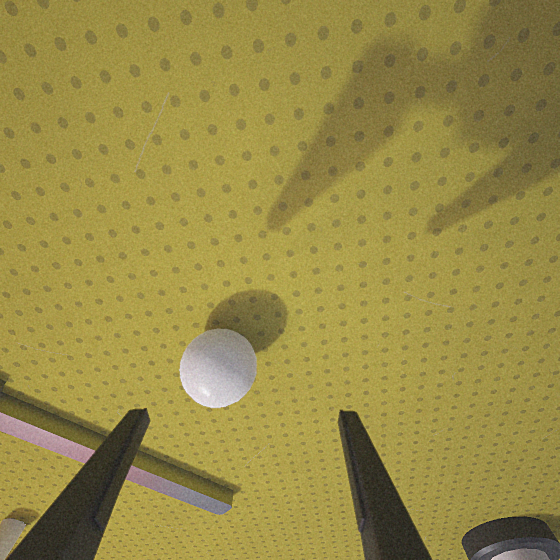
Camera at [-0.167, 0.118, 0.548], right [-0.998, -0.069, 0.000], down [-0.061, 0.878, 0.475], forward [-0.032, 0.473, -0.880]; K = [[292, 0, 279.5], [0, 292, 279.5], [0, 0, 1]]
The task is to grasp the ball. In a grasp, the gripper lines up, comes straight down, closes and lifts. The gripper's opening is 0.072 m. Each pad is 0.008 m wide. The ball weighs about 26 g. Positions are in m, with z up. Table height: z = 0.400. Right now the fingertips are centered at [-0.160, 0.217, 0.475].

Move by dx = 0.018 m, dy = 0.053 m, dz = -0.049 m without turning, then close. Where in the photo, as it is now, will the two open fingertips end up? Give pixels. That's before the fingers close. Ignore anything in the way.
[163, 400] and [281, 400]

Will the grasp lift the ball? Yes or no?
No
